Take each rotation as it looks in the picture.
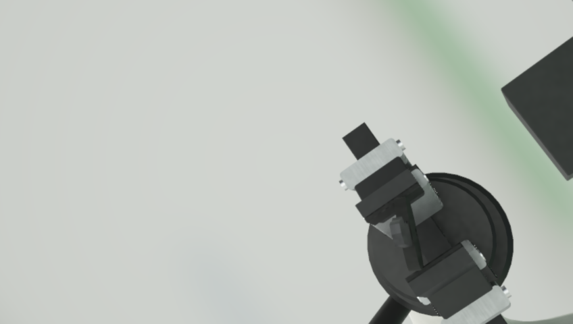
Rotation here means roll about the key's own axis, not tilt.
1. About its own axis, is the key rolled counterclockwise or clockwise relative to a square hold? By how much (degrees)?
Clockwise, 23°
